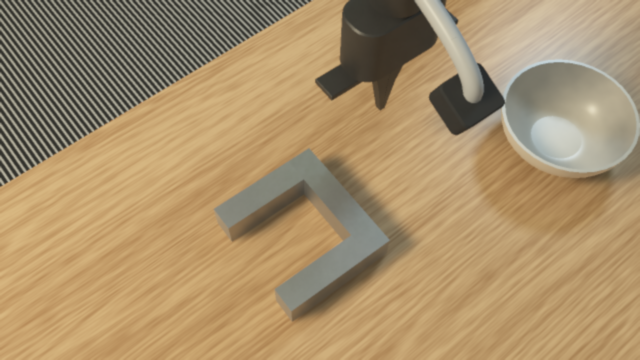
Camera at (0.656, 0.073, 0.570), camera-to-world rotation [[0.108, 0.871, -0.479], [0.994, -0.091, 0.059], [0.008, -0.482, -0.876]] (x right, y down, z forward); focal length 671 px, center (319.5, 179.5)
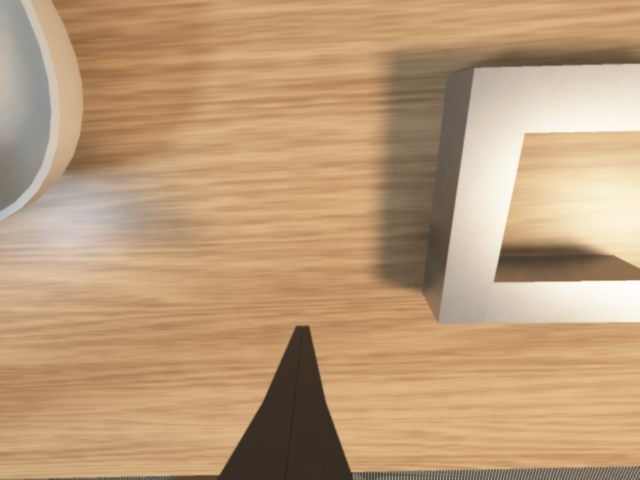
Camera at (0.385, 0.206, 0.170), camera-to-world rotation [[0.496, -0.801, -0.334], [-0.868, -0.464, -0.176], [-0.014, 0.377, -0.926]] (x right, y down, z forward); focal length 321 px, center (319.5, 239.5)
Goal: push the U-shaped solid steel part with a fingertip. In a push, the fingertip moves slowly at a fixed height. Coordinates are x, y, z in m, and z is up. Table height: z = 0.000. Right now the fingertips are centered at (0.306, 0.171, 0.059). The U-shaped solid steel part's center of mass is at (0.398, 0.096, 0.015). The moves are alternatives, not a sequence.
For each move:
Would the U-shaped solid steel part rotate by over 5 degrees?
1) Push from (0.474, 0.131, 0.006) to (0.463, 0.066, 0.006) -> Yes
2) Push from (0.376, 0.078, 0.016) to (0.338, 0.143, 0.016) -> Yes
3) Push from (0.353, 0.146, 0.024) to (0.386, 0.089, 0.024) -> Yes
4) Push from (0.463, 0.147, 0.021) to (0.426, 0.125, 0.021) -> No
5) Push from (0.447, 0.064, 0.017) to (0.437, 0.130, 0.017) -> Yes
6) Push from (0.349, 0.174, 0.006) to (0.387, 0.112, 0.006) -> No
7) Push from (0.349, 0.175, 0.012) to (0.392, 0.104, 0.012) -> No
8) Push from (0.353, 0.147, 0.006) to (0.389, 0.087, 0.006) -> Yes
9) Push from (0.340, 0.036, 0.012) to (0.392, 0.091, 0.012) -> No
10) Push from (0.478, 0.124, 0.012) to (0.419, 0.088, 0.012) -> Yes
